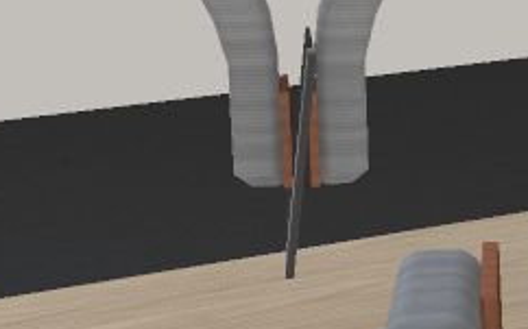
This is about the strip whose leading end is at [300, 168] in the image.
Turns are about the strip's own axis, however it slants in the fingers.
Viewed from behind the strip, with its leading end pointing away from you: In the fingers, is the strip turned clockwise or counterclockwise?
counterclockwise
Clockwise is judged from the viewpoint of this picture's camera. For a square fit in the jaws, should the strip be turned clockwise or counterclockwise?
counterclockwise
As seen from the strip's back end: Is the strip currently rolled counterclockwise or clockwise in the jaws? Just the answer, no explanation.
counterclockwise
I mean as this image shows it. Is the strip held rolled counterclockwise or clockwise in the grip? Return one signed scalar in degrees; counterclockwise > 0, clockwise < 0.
-8.3
